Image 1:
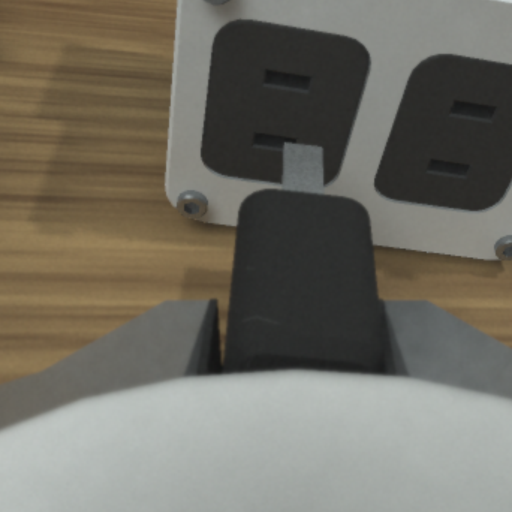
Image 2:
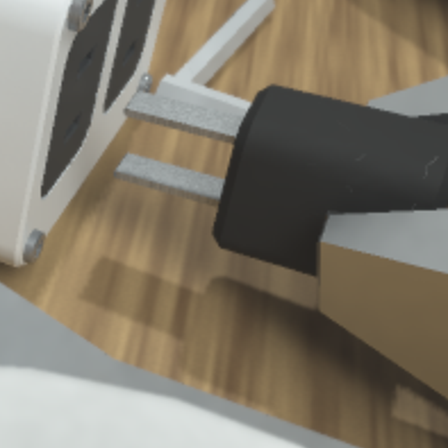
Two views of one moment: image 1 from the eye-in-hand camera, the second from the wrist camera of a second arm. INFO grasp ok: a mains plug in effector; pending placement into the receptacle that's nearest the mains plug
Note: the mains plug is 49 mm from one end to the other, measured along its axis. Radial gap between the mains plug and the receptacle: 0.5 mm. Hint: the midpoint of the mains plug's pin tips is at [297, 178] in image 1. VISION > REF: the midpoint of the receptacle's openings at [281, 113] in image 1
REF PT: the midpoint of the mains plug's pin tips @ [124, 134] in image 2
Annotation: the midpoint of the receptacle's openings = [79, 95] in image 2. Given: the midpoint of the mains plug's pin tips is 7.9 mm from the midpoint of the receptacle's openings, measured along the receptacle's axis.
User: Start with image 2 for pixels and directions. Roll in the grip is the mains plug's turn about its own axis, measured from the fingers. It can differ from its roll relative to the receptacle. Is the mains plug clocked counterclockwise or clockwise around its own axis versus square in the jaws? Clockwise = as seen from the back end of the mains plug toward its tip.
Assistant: clockwise
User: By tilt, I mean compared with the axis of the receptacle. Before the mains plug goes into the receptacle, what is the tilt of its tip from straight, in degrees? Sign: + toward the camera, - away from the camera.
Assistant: -2°
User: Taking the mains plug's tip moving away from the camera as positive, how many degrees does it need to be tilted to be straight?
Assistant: -2°
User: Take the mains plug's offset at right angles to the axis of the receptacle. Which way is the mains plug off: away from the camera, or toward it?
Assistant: away
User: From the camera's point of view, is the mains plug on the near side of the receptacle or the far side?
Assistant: The far side.
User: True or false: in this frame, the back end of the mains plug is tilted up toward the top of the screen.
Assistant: True
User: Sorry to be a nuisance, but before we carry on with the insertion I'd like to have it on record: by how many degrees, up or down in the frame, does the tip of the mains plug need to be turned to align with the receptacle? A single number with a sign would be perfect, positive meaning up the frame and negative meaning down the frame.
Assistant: +2°
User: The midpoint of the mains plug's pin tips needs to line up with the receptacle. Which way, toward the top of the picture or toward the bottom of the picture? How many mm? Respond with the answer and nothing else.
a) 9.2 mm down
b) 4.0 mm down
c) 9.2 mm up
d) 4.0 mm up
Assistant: d
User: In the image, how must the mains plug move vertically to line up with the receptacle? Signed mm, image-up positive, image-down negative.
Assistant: +4.0 mm
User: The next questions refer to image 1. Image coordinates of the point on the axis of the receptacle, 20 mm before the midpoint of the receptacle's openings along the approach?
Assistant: [279, 189]
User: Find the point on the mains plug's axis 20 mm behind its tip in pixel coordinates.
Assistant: [297, 256]
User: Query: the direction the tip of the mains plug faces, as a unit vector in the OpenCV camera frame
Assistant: [0.00, -0.69, 0.72]
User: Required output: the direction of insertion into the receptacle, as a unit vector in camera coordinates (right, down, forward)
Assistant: [0.00, -0.74, 0.68]
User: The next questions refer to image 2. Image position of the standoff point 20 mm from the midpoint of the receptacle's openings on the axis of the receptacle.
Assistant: [198, 131]
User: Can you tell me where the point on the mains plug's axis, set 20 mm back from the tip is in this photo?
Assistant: [243, 166]
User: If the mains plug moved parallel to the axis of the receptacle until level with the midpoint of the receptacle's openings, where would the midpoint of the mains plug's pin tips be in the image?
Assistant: [80, 120]
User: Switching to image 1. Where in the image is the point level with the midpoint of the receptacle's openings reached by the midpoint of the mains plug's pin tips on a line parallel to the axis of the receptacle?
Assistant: [297, 149]
